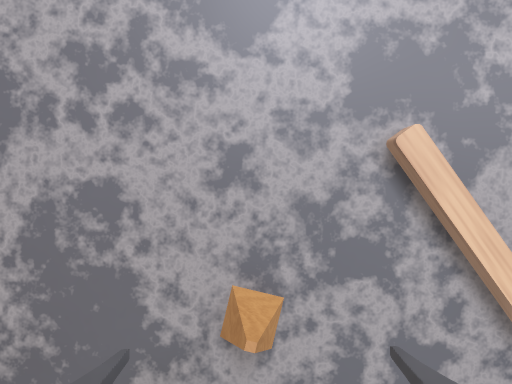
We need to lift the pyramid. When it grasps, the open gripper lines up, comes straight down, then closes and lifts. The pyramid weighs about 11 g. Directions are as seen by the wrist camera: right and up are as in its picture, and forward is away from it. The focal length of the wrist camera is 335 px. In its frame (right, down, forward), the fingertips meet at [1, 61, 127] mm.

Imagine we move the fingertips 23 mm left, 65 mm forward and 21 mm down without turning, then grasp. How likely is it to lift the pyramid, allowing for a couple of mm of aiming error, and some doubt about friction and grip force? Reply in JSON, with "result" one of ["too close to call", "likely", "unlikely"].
{"result": "likely"}

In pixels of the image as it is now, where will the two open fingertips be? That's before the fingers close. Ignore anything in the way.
[131, 335] and [303, 333]

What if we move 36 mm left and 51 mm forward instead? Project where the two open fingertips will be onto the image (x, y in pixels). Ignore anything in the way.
[98, 307] and [284, 305]
